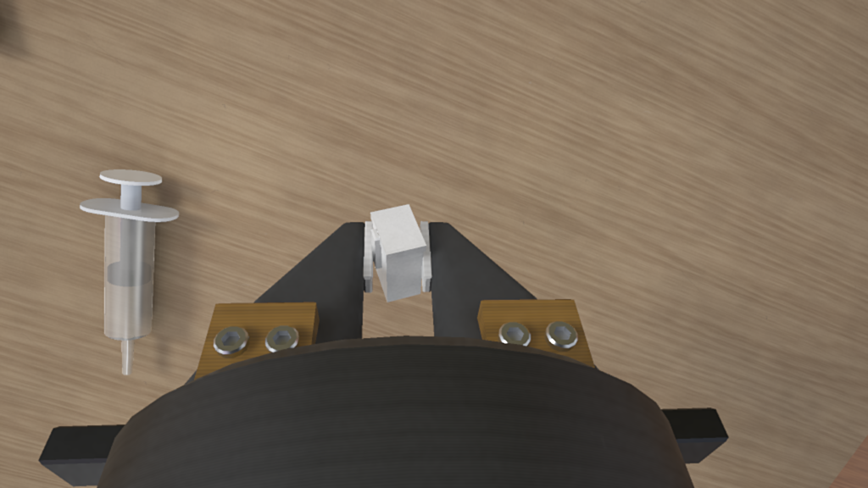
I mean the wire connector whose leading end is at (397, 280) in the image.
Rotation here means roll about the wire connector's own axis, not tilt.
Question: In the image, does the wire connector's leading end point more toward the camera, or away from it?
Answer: Away
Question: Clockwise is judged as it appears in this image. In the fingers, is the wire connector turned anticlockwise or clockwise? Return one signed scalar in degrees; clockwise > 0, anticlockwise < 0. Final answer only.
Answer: -16.0
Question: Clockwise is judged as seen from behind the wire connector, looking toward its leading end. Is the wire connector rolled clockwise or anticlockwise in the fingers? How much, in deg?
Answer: Anticlockwise, 16.0 degrees
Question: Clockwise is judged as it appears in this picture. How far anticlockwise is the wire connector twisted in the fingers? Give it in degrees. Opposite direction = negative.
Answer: 16.0
